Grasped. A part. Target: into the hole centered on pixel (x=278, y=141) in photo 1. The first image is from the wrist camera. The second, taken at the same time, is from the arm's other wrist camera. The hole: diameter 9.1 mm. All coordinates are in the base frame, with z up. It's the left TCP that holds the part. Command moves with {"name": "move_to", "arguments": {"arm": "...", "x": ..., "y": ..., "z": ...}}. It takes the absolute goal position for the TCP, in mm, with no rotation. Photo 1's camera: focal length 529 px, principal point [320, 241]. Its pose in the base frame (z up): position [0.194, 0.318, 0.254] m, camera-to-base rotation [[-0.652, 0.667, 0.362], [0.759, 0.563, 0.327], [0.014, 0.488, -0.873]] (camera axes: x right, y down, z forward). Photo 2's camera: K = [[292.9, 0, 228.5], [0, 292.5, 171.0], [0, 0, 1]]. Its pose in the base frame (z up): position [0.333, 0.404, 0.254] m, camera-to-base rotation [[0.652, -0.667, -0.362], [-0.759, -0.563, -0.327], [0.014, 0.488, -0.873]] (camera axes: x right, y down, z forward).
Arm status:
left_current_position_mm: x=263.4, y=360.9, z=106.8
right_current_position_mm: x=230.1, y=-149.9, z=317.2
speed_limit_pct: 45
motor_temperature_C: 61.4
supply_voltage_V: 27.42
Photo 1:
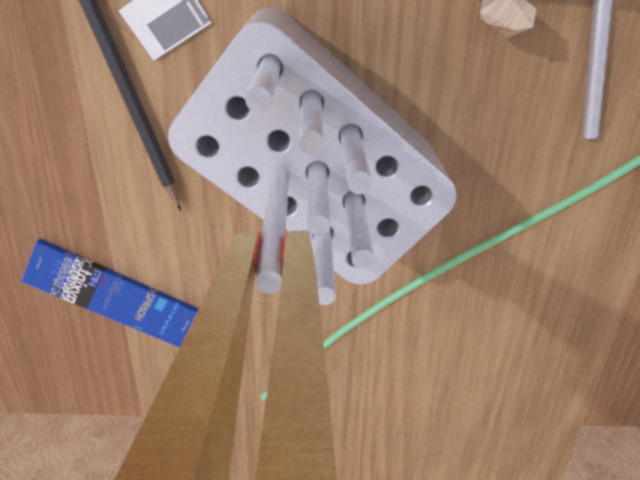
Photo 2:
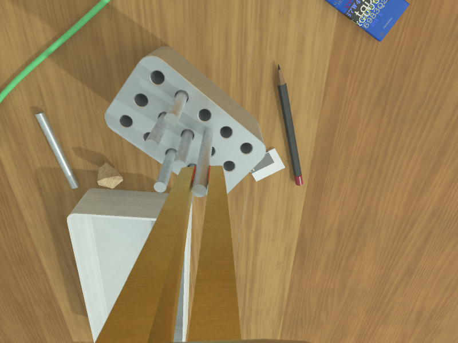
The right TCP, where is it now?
x=230.1, y=-149.9, z=317.2

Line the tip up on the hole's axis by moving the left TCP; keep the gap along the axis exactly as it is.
{"name": "move_to", "arguments": {"arm": "left", "x": 252.3, "y": 351.7, "z": 106.8}}
